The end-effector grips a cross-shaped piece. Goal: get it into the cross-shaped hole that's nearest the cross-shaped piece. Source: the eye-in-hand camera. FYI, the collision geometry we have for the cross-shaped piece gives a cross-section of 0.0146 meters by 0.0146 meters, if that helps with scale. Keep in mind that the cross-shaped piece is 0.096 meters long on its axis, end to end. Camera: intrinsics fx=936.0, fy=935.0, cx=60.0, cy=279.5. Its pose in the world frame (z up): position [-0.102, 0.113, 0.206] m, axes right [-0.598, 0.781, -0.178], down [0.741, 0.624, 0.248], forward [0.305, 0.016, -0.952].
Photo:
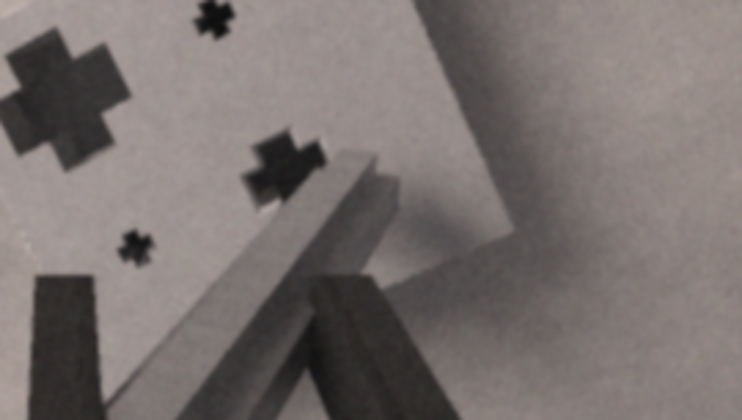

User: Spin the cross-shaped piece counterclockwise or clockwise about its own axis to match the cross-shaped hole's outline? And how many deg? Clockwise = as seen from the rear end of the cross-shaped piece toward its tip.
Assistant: 27 degrees counterclockwise
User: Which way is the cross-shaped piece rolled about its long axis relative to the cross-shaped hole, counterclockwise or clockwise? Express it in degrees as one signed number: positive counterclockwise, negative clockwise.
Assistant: -27
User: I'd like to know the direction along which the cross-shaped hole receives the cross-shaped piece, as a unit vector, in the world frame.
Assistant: [0.00, 0.00, -1.00]
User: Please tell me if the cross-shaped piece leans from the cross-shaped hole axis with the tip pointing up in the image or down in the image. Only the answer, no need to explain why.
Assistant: up
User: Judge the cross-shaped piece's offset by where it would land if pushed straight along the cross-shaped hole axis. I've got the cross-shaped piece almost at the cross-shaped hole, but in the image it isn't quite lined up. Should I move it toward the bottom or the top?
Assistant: top
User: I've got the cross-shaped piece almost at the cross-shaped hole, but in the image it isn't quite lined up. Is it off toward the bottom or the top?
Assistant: bottom
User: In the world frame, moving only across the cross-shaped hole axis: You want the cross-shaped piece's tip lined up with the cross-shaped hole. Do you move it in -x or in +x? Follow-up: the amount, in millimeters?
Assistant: 6.1 mm +x
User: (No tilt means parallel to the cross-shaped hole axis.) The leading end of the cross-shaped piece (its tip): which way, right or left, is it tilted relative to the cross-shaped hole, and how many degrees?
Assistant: Right, 18°
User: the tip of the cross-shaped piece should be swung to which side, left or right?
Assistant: left
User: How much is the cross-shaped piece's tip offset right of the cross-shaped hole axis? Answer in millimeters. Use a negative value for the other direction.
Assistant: 11.2
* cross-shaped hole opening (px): [289, 175]
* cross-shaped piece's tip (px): [356, 189]
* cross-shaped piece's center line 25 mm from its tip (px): [322, 236]
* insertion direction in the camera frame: [0.18, -0.25, 0.95]
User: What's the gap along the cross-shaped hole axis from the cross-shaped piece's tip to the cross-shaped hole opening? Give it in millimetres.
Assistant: Unclear when looking along the axis: probably 6 to 25 mm. A look from the side would settle it.
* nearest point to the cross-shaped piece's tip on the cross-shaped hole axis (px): [292, 182]
